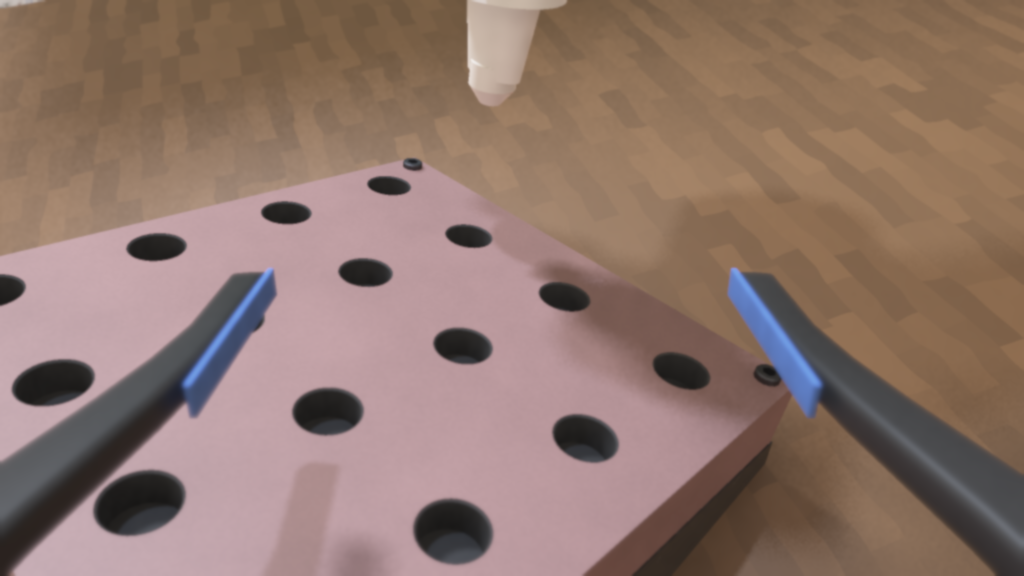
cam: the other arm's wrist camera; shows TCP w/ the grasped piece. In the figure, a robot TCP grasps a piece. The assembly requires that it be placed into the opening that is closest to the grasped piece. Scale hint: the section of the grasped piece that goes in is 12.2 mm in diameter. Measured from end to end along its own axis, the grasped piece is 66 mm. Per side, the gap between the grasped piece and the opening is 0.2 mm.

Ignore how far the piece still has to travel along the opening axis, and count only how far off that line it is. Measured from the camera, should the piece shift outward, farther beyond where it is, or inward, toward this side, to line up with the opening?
Inward
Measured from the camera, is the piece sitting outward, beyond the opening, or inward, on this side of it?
Outward
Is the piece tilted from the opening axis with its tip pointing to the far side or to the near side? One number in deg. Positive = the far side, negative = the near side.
2
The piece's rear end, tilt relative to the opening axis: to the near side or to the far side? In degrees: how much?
Near side, 2°
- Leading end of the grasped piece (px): (490, 102)
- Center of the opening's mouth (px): (468, 235)
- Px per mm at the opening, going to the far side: 1.7
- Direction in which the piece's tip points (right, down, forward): [-0.13, 0.82, 0.56]
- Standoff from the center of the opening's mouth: 37 mm
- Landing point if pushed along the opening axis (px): (471, 227)
